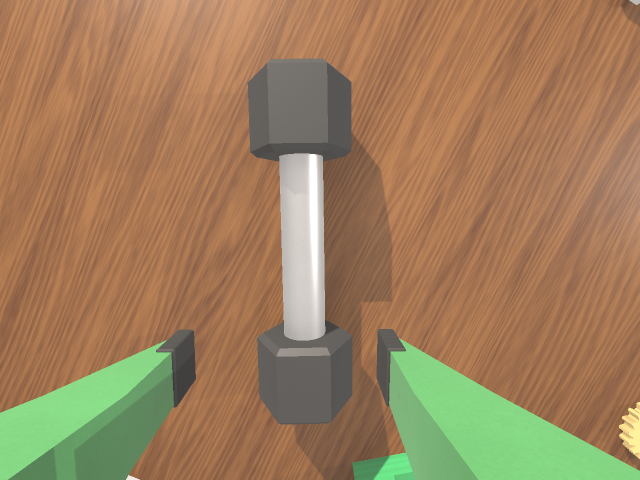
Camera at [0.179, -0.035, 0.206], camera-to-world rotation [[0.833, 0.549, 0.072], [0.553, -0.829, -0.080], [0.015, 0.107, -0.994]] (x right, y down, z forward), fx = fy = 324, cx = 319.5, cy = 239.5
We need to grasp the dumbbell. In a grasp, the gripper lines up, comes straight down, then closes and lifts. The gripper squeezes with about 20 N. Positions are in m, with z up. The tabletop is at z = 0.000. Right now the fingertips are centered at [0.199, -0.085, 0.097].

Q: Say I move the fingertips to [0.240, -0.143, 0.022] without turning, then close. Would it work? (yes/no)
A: no
